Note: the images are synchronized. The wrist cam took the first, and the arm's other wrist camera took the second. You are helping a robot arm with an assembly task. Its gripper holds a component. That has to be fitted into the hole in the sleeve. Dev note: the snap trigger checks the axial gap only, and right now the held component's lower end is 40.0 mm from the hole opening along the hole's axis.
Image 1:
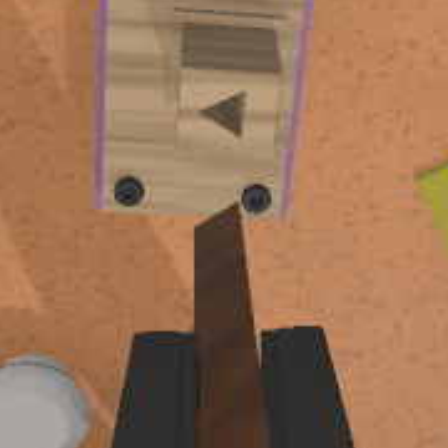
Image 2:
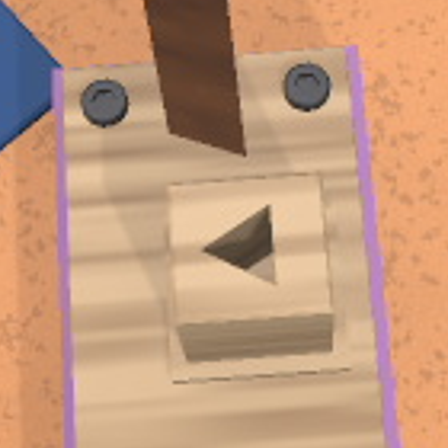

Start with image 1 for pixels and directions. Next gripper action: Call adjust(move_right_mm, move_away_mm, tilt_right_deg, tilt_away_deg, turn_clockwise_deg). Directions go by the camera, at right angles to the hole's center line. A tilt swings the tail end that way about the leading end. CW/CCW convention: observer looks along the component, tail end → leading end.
adjust(1.5, 1.1, -1, 11, 6)
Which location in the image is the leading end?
(224, 226)
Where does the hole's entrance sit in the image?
(228, 114)
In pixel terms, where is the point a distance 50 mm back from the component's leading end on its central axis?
(237, 394)
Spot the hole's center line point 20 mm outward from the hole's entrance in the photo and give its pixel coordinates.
(231, 167)
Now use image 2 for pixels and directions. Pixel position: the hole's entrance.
(248, 246)
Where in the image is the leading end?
(215, 125)
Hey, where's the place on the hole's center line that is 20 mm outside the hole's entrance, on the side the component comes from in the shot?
(242, 195)
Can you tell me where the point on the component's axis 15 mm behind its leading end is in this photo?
(202, 34)
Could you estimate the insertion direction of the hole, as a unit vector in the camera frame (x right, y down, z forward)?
[0.06, 0.38, 0.92]
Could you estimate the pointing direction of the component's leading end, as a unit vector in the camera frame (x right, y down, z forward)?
[0.08, 0.55, 0.83]
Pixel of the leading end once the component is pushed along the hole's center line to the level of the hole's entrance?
(233, 239)
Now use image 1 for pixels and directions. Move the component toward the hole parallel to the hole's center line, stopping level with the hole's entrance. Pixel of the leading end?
(219, 108)
